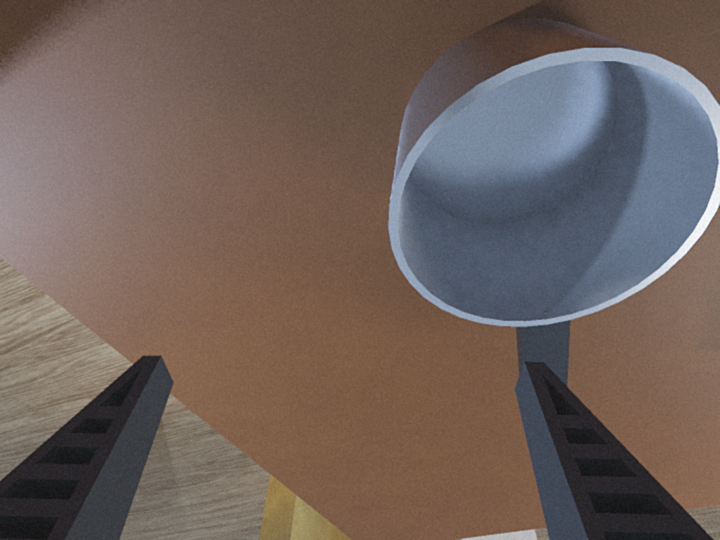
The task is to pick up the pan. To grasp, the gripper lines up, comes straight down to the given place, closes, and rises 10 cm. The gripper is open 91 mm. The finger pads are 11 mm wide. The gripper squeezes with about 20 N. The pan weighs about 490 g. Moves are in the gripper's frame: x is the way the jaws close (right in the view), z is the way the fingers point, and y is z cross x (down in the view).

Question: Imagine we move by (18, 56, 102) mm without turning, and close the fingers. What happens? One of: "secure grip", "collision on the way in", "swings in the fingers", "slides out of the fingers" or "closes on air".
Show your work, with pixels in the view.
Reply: Open fingertips: (303, 273) and (483, 275)
Their height above the table: 38 mm
Way in: a finger hits the pan at (503, 319).
Answer: collision on the way in

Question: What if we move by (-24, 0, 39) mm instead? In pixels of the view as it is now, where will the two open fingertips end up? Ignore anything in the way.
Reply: (136, 270) and (414, 273)

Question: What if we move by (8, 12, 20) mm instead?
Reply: (226, 340) and (520, 345)
